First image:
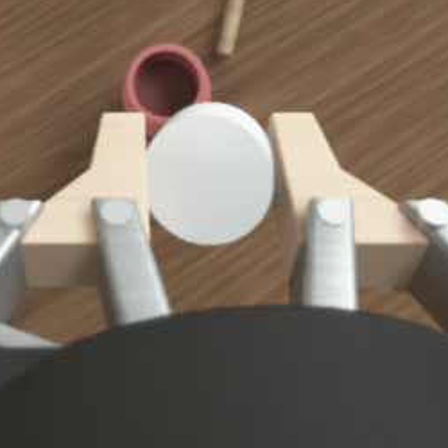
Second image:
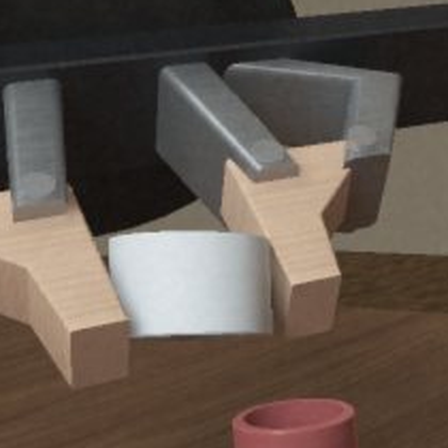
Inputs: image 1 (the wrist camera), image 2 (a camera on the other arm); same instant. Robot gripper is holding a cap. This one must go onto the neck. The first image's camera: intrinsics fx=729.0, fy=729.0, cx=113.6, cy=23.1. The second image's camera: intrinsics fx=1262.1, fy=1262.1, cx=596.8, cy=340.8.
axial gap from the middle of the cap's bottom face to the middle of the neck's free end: 9 mm
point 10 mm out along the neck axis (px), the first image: (166,78)
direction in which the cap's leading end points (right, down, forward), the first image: [0.21, -0.03, 0.98]
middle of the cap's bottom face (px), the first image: (212,161)
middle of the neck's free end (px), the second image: (293,414)
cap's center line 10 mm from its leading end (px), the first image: (207,174)

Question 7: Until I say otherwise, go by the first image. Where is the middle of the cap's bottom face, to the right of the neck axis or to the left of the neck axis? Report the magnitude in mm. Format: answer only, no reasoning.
right, 8 mm

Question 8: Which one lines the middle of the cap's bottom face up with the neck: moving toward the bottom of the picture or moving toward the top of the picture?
up

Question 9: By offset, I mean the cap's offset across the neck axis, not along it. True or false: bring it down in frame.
False

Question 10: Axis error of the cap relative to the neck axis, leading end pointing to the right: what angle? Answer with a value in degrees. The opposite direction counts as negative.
+8

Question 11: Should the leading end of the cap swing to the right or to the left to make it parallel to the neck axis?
left
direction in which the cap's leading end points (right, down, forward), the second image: [0.03, 1.00, -0.03]
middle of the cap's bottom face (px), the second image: (193,337)
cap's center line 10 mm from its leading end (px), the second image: (191,266)
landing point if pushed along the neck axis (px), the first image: (209,160)
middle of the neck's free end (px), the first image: (166,83)

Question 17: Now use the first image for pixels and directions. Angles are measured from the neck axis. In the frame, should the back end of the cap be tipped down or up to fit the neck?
up
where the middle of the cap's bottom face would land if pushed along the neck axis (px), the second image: (200,402)
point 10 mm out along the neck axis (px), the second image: (287,342)

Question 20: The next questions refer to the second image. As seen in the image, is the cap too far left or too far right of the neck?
Too far left
